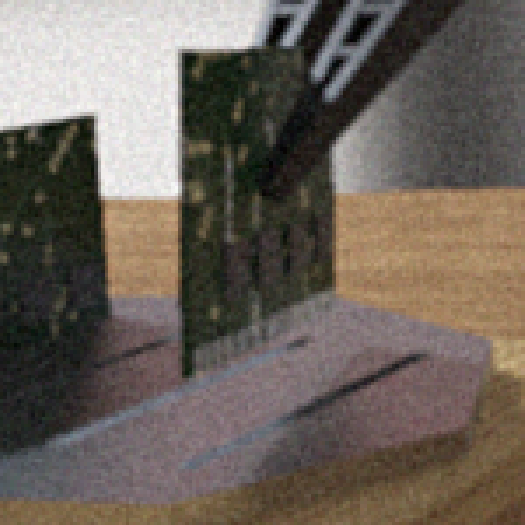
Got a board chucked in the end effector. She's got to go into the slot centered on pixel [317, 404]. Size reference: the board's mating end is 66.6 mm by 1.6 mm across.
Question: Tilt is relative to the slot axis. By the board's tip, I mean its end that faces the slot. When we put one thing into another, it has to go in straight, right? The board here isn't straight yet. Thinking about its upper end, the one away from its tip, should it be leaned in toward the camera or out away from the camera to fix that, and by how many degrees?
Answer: In toward the camera, 3 degrees.

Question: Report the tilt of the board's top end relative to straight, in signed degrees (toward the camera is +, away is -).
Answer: -3°

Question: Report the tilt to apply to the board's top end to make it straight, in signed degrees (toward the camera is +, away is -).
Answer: +3°

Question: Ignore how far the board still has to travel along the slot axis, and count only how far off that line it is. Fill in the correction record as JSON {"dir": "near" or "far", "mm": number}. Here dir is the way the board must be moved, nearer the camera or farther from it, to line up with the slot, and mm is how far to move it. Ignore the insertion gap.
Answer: {"dir": "near", "mm": 8.3}

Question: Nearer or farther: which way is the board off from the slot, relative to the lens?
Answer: Farther

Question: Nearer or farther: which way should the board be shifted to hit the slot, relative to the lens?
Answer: Nearer

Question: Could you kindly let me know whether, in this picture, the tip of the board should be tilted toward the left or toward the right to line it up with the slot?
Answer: The tip should be tilted toward the right.

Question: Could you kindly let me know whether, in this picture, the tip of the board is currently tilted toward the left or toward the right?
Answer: The tip is tilted toward the left.

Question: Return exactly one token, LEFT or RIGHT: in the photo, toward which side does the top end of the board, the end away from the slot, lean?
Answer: RIGHT

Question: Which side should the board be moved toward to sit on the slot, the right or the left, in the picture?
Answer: right

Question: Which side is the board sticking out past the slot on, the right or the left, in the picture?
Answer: left

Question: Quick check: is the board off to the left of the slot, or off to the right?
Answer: It's off to the left.
